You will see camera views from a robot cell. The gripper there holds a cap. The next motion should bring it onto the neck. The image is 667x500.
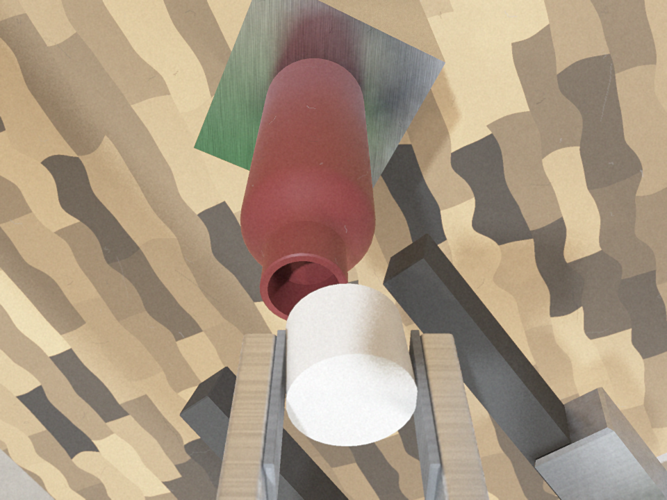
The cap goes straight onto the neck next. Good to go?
No. Swing the cap's back end 4° to the left, pivoting on its leading end. Move the cap 9.9 mm to the left. Then slide it straight on.
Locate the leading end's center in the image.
(343, 329)
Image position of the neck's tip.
(303, 290)
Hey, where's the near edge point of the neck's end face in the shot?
(303, 255)
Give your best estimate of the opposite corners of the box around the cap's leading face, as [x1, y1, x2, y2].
[285, 283, 401, 371]
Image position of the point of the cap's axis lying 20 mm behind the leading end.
(350, 392)
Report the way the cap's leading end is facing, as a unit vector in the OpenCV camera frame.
[-0.06, -0.57, 0.82]
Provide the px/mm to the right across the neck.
4.0
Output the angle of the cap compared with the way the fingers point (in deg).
4°
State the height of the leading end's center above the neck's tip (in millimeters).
14.3 mm
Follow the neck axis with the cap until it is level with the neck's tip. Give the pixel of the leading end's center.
(343, 291)
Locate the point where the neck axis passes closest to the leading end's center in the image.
(301, 328)
